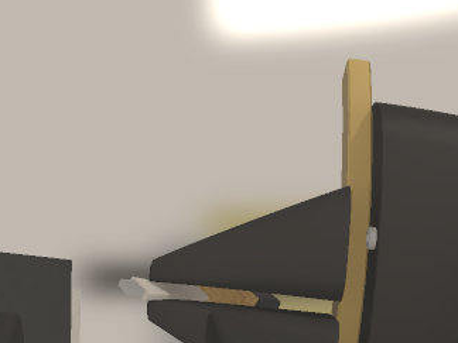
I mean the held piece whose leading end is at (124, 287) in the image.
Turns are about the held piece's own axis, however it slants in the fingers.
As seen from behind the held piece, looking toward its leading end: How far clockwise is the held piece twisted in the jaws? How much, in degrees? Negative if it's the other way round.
-29
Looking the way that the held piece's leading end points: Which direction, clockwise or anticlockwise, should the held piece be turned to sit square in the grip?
Clockwise
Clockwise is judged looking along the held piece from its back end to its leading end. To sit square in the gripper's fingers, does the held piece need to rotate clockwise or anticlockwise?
Clockwise
